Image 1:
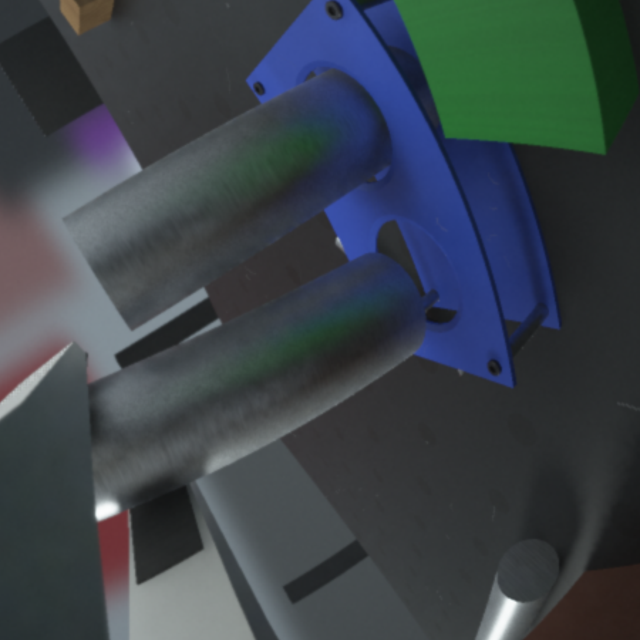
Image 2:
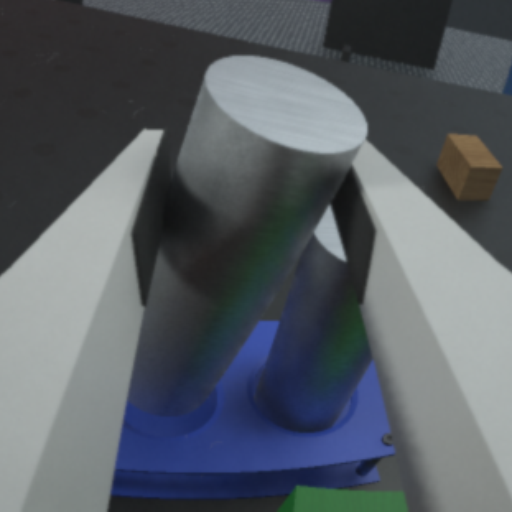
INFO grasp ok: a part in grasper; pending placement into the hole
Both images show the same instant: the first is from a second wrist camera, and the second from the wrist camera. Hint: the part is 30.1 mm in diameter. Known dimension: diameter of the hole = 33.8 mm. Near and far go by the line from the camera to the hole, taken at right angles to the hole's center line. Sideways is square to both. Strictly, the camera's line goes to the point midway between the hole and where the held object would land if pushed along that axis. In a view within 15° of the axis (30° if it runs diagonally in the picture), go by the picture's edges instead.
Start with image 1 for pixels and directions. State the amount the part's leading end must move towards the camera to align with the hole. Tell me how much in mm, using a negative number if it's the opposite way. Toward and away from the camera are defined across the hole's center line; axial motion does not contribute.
-0.3
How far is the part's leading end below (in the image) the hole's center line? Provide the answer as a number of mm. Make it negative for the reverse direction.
1.6
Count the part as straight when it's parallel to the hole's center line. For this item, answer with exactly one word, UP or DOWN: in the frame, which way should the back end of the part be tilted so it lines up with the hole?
DOWN
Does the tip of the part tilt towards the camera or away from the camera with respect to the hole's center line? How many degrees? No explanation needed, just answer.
9° away
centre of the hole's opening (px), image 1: (413, 275)
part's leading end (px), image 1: (385, 305)
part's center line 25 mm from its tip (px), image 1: (316, 345)
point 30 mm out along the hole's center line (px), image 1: (338, 334)
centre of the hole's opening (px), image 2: (165, 391)
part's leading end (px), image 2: (163, 373)
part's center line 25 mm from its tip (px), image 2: (182, 333)
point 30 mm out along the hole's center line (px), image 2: (170, 340)
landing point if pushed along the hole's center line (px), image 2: (161, 393)
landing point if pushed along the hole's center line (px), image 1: (416, 279)
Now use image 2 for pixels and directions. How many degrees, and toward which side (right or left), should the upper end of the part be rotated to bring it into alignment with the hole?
9° to the left
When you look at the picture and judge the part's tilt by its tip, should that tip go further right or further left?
The tip should go further right.
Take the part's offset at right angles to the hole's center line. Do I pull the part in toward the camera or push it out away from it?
Push it out away from the camera, 1.1 mm.
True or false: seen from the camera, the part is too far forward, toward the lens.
True
